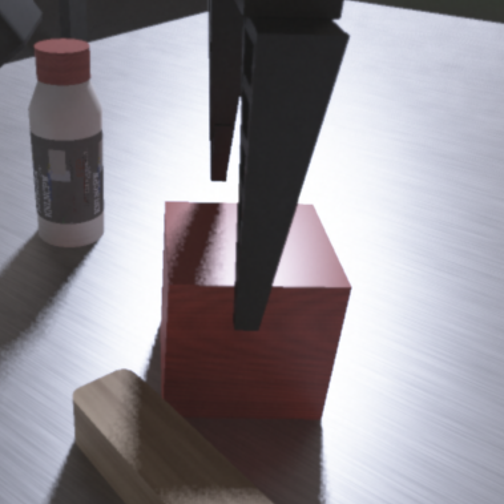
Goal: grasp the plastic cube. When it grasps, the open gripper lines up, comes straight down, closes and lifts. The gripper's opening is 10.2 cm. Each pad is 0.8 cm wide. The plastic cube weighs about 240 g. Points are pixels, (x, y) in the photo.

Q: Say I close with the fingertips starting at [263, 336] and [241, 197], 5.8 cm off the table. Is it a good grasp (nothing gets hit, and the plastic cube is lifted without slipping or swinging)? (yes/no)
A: yes
